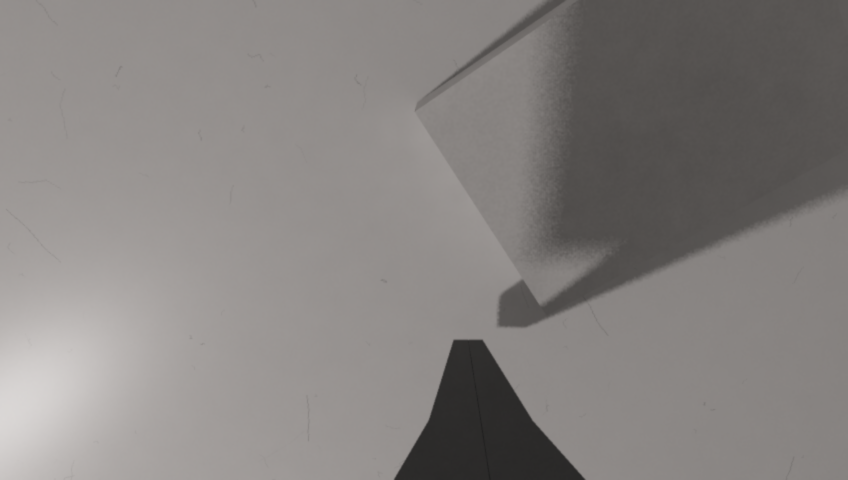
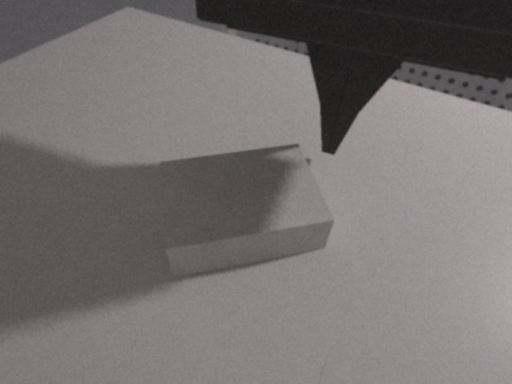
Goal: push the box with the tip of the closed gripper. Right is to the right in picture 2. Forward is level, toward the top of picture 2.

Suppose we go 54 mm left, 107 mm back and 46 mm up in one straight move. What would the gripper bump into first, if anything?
The box
